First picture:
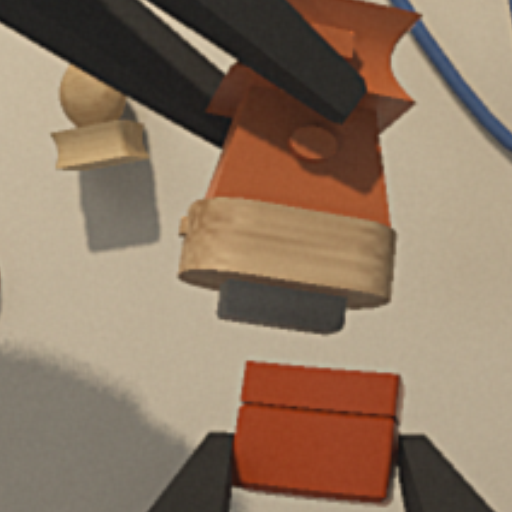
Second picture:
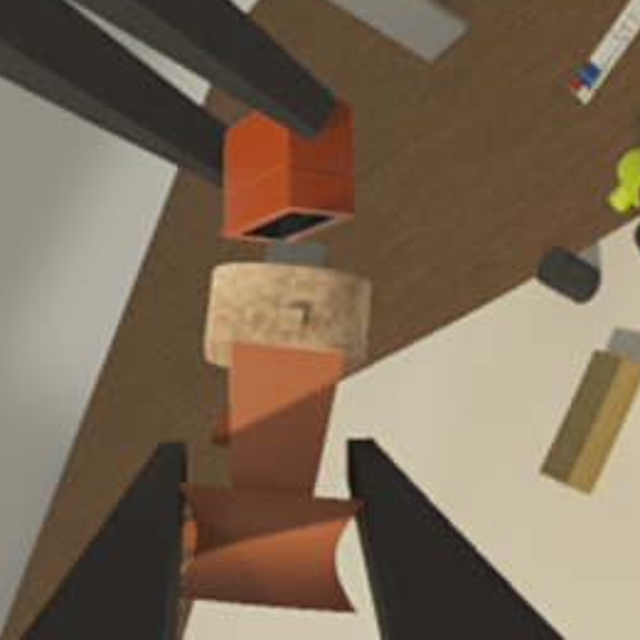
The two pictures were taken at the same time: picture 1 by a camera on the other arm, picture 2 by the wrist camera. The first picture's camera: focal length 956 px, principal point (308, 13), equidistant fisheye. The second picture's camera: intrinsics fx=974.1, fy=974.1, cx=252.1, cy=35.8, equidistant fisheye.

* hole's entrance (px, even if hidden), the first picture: (327, 375)
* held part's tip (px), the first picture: (278, 325)
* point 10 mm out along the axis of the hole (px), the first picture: (333, 325)
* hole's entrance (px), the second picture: (286, 226)
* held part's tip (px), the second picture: (292, 255)
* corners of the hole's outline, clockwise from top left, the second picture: (238, 235), (291, 211), (338, 216), (281, 240)
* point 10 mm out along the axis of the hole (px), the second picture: (286, 275)
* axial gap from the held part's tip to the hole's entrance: 0.0081 m
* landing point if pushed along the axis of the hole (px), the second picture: (292, 214)
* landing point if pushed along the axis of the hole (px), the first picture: (273, 366)
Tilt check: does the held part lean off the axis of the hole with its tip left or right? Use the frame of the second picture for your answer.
right
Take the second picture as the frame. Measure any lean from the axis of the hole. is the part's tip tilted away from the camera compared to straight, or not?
yes
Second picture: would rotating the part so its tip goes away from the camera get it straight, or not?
no
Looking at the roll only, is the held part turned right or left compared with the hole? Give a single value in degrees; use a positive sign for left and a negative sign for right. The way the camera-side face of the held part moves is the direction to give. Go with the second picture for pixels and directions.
25
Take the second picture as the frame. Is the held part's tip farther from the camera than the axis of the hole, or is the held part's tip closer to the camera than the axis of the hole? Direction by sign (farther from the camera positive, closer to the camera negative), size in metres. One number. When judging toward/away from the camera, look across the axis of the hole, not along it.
-0.0104
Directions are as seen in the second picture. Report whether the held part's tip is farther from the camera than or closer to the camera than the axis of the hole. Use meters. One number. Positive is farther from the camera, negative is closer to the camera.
-0.0104
